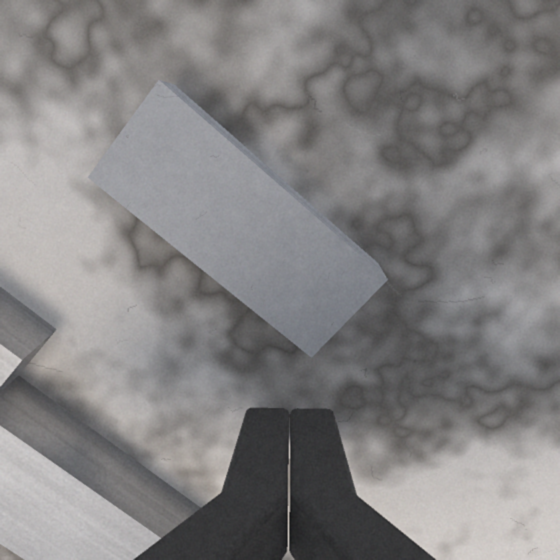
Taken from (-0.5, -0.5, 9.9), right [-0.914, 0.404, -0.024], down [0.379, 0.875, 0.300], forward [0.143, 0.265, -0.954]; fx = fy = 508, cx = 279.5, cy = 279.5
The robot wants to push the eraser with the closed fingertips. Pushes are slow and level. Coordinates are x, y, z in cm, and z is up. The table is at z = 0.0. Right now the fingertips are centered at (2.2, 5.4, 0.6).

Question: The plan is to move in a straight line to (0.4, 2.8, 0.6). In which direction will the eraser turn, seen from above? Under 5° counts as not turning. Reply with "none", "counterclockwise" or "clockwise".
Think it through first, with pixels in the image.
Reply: The push goes from (289, 436) to (316, 299).
In the image, it goes mostly up.
The center of mass is at (244, 223).
The push's line passes right of the center of mass.
Pushing up, right of the center of mass, turns it counterclockwise.
Answer: counterclockwise

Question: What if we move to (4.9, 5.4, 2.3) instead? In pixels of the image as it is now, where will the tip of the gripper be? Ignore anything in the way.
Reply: (154, 536)

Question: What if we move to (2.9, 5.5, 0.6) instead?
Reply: (261, 451)
